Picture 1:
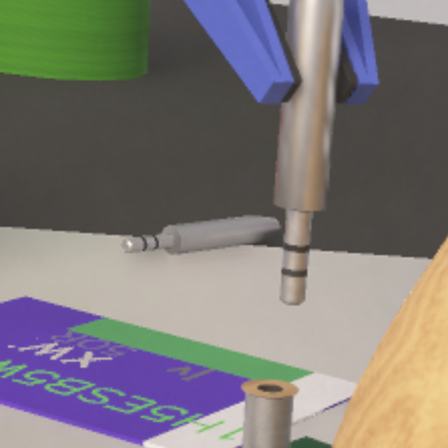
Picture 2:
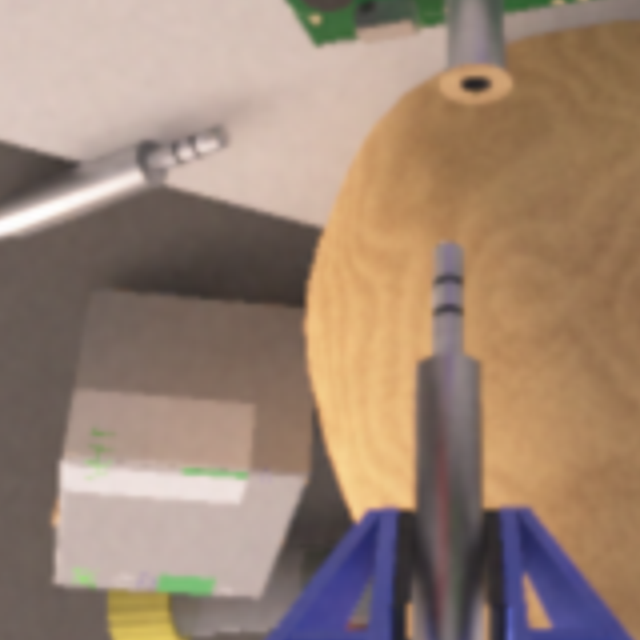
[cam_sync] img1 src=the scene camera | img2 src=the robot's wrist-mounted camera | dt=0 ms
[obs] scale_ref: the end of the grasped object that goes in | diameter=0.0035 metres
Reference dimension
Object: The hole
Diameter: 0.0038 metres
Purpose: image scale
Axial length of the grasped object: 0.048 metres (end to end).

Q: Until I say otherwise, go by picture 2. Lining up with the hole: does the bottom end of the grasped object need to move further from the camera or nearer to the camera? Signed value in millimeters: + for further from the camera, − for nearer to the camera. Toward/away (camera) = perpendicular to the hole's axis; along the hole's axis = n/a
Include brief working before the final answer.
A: Picture 2: leading end at (448, 246), hole at (475, 83)
Picture 1: leading end at (291, 302), hole at (270, 388)
Let g be the gap along the axis, d the offset away from picture 2's camera, and s the offset to the right in picture 2
s ≈ -3.1 mm
In picture 2 it looks 18.1 mm out along the axis: 0.84 g + 0.55 d + 0.01 s = 18.1
In picture 1 it looks 12.1 mm out along the axis: 0.95 g - 0.27 d + 0.17 s = 12.1
Solving: g = 15.8 mm, d = 8.8 mm
Final answer: -8.8
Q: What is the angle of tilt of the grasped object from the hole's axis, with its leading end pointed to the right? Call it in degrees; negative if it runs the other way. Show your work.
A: Leading end at (448, 246)
30 mm back along its center line: (448, 522)
If it were straight, that would be at (446, 522)
The difference has a component of 1.9 px to the right
At about 10.0 px/mm, that's 1.9 / 10.0 = 0.2 mm
Its tail end leans asin(0.2 / 30) = 0° that way
Final answer: 0
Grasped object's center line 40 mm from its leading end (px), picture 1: (315, 13)
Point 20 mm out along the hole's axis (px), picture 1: (279, 256)
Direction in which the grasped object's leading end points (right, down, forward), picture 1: [-0.13, 0.95, 0.29]
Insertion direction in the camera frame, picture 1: [-0.12, 0.95, 0.29]
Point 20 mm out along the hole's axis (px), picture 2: (476, 242)
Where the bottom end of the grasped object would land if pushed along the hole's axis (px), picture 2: (449, 124)
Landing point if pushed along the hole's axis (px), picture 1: (284, 409)
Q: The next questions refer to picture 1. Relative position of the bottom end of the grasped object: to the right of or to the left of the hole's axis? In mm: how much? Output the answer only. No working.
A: Right, 2.2 mm
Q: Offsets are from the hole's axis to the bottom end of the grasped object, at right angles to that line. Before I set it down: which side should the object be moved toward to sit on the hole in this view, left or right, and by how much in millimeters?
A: Left, 2.2 millimeters
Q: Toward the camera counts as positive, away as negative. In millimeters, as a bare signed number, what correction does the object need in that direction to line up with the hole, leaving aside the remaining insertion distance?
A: -9.2
